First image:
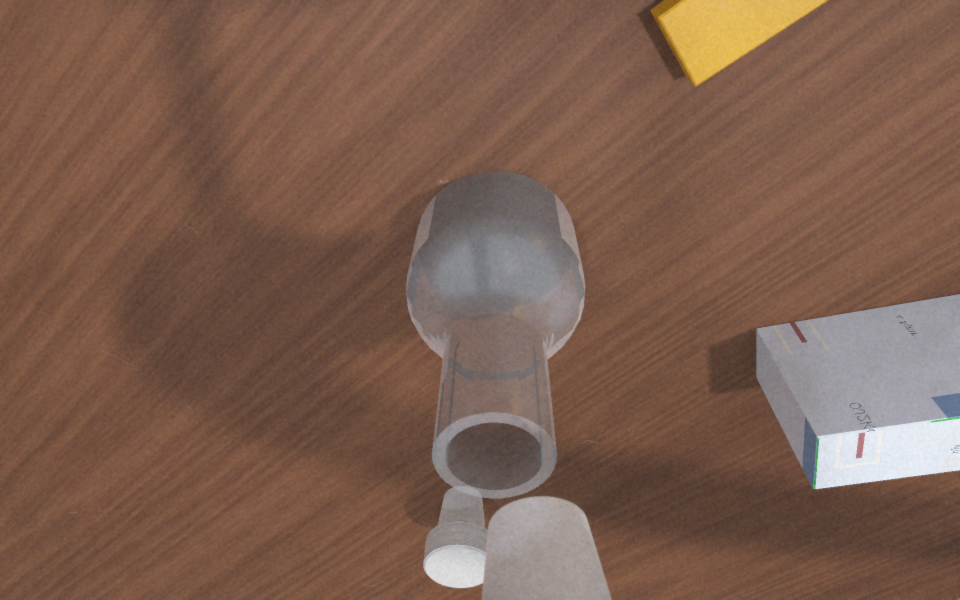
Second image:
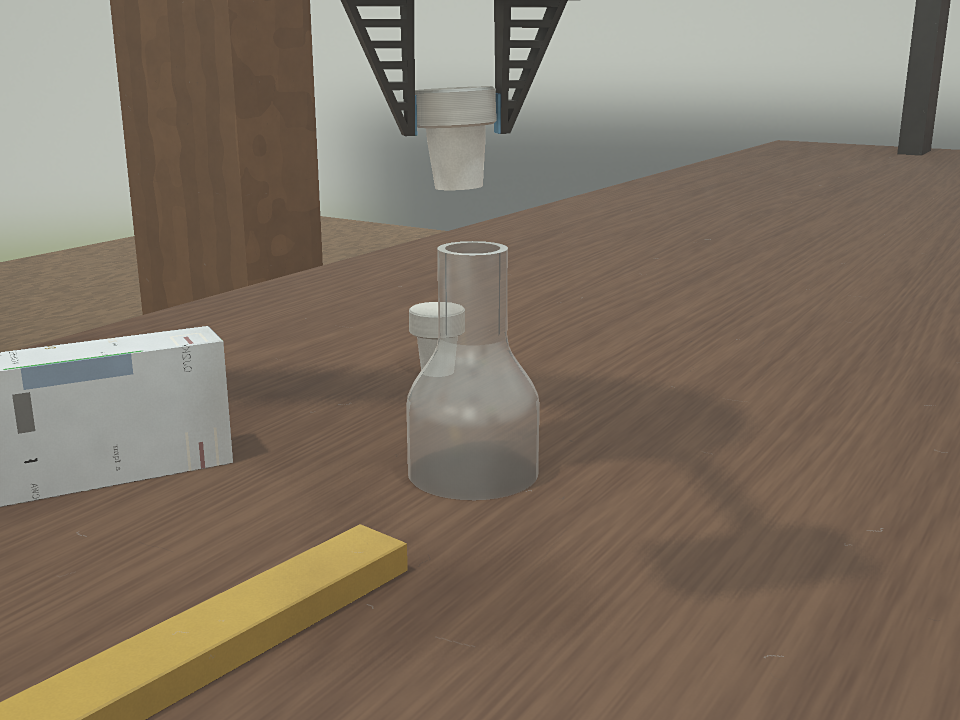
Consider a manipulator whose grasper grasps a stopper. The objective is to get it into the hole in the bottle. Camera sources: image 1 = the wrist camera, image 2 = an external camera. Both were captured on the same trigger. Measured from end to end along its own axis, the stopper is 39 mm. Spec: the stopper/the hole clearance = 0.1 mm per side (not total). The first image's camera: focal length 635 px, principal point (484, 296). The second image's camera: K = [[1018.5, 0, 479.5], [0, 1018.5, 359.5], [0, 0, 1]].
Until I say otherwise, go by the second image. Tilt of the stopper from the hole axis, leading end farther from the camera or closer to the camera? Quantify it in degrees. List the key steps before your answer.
If it were straight, the stopper would be seen about 82° from end-on
It's seen about 83° from end-on
Its rear end leans 83 - 82 = 1° farther from the camera, so its leading end points closer to the camera
Answer: closer, 1°

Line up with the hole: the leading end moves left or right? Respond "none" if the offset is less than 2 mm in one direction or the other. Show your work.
Leading end at (459, 187), hole at (472, 248)
Gap along the axis ≈ 27.9 mm
Pushed straight in, it lands at (459, 254)
Its miss has a component of 13.2 px left
Scale that way ≈ 2.36 px/mm
Offset = 13.2 / 2.36 = 5.6 mm
Answer: right

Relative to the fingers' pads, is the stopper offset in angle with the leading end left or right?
right

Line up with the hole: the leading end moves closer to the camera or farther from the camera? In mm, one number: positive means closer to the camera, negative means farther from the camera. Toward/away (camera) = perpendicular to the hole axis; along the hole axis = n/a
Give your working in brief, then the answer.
The second image: leading end at (459, 187), hole at (472, 248)
The first image: leading end at (537, 527), hole at (494, 457)
Let g be the gap along the axis, d the offset away from the second image's camera, and s the offset to the right in the second image
s ≈ -5.6 mm
In the second image it looks 24.7 mm out along the axis: 0.98 g + 0.2 d = 24.7
In the first image it looks 13.1 mm out along the axis: 0.75 g + 0.65 d - 0.16 s = 13.1
Solving: g = 28.0 mm, d = -13.5 mm
Answer: -13.5
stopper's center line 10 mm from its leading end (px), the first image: (542, 575)
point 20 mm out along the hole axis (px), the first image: (493, 528)
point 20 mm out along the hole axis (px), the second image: (472, 201)
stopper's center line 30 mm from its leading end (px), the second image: (454, 111)
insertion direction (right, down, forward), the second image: [0.00, 0.95, 0.30]
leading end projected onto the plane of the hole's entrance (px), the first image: (531, 423)

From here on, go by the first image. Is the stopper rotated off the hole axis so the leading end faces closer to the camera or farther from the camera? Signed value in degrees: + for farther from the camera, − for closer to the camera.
-2

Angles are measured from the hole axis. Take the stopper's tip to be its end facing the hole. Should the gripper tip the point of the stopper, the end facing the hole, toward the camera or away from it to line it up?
Away from it
